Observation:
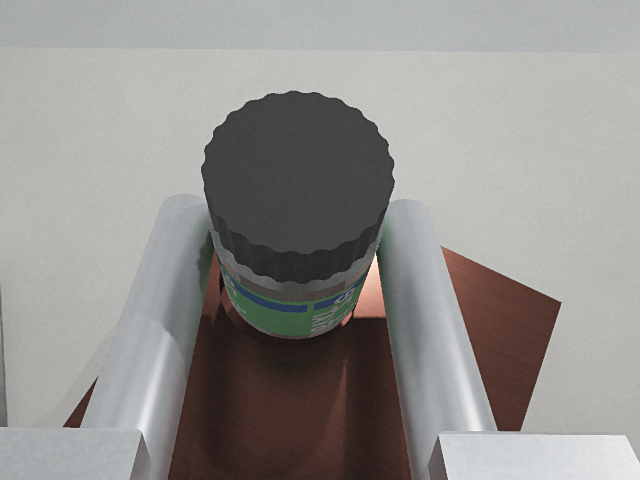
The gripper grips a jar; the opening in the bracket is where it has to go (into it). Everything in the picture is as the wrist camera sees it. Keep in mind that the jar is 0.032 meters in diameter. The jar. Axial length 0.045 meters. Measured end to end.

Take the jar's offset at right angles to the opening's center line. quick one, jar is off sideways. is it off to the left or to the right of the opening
to the right
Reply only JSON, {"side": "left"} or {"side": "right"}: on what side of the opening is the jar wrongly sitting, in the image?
{"side": "right"}
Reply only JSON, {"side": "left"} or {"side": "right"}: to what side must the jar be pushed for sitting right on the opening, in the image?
{"side": "left"}
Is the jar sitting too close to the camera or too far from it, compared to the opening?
Too close
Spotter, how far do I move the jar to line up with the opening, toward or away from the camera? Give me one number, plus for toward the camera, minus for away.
-1.8 mm
